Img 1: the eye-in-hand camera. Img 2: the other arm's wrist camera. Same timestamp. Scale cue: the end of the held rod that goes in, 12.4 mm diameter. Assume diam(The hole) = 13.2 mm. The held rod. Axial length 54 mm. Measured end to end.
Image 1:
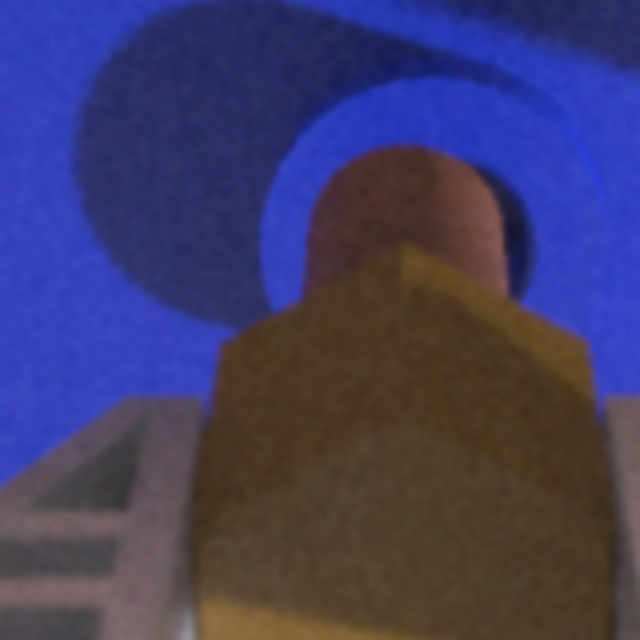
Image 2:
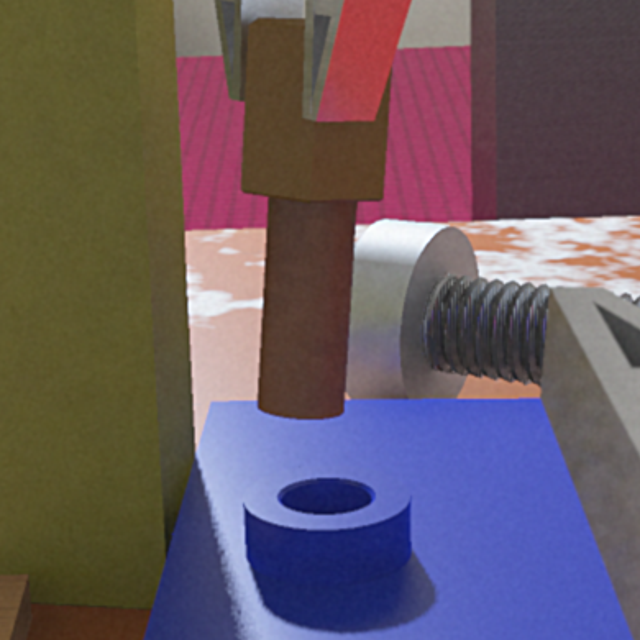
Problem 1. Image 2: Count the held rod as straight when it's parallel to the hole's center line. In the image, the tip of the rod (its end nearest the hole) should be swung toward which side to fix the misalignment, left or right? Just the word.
right

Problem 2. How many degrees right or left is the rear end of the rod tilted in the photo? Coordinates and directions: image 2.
5° right.

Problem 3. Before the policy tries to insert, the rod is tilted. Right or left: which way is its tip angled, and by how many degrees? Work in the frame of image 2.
Left, 5 degrees

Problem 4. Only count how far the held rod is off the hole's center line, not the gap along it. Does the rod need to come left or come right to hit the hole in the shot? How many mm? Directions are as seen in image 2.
Right, 3.3 mm

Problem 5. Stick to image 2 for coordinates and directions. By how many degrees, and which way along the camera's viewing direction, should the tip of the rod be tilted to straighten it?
5° away from the camera

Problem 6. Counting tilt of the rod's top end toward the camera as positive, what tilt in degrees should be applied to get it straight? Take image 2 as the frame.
5°

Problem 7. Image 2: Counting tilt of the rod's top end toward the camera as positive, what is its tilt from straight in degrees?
-5°

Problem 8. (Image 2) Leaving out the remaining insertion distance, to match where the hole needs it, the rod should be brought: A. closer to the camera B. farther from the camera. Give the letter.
B
